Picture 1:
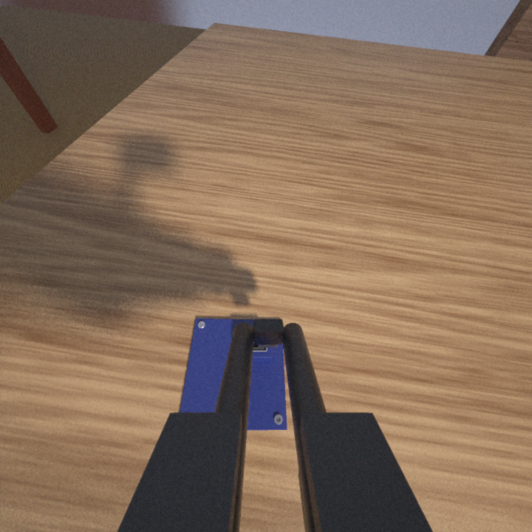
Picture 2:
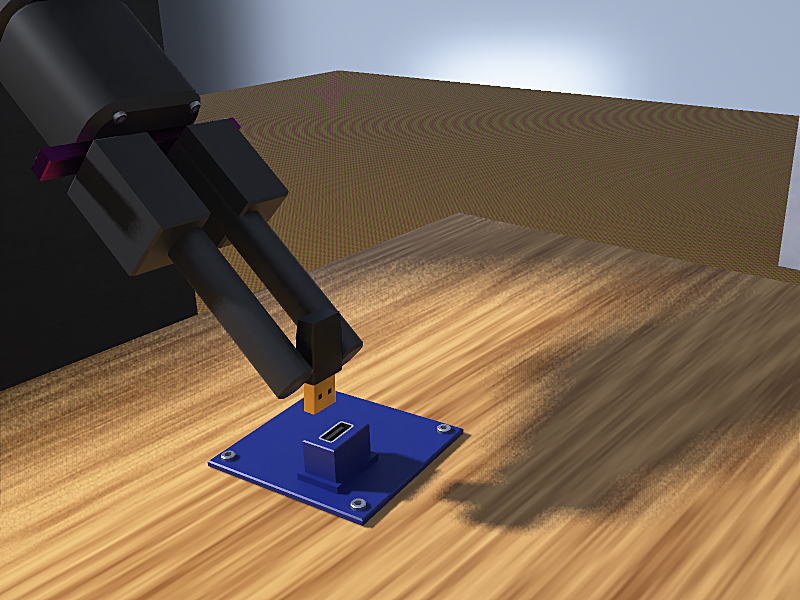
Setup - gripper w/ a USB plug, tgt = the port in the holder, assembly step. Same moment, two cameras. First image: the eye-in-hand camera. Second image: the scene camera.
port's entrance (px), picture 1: (257, 346)
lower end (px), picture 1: (267, 343)
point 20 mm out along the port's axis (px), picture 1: (258, 338)
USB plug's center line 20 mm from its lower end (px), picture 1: (268, 333)
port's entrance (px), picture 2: (336, 431)
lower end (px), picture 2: (319, 407)
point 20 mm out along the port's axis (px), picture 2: (333, 381)
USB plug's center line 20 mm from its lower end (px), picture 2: (319, 353)
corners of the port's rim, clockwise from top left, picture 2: (320, 437), (341, 422), (352, 425), (331, 441)
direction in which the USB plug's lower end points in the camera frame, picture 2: [-0.02, 0.94, 0.34]
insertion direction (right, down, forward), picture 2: [0.03, 0.92, 0.38]
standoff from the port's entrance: 12.8 mm
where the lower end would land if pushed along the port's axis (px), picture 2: (322, 438)
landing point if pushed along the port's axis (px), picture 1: (266, 348)

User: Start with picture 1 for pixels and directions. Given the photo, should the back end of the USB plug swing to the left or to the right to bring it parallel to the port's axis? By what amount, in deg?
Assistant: 4° right

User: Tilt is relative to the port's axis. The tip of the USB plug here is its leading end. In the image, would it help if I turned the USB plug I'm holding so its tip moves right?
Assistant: No

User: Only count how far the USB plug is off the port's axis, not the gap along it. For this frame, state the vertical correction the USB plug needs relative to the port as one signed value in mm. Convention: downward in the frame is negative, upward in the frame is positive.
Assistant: +1.4 mm

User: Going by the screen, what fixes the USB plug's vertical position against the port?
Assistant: Bring it higher

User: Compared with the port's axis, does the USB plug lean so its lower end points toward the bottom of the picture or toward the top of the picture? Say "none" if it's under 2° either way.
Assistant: none

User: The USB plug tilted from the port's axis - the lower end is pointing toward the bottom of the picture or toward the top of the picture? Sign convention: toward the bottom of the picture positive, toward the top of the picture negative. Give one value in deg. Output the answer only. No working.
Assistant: 1
